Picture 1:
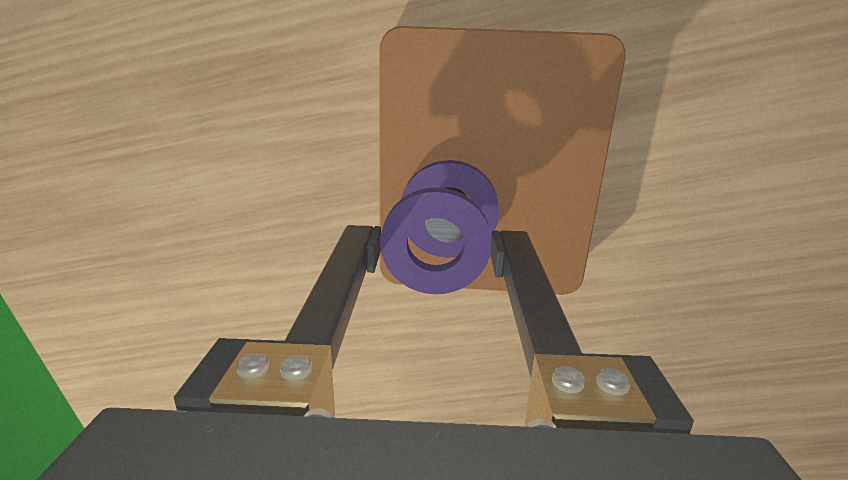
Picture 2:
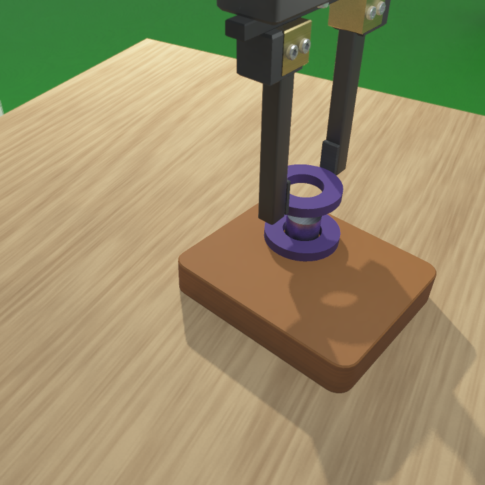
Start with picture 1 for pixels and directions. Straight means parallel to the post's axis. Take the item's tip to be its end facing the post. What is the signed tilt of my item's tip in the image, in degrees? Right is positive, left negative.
-2°

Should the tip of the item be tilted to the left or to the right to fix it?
The tip should be tilted to the right.

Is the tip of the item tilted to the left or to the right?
The tip is tilted to the left.

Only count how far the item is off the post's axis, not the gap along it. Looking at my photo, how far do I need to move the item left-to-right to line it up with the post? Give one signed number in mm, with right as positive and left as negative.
+4.0 mm

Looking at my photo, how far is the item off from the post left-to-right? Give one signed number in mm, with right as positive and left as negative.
-4.0 mm

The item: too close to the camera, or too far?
Too far

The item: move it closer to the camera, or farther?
Closer
